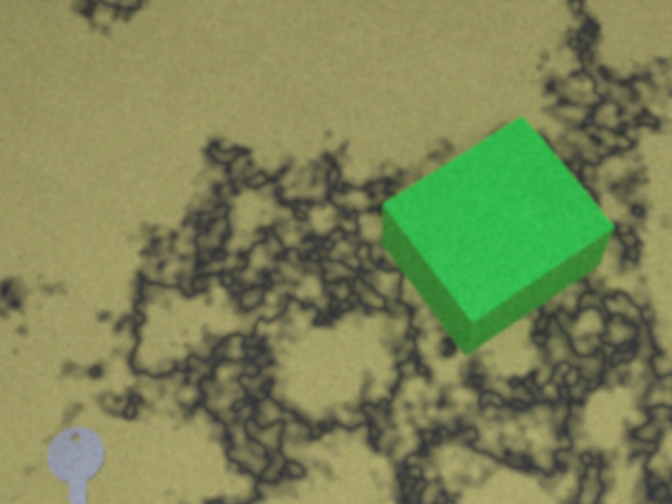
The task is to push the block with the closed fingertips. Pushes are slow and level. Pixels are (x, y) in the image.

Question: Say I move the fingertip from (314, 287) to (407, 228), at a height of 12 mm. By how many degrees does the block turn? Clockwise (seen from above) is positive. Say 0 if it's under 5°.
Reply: 14
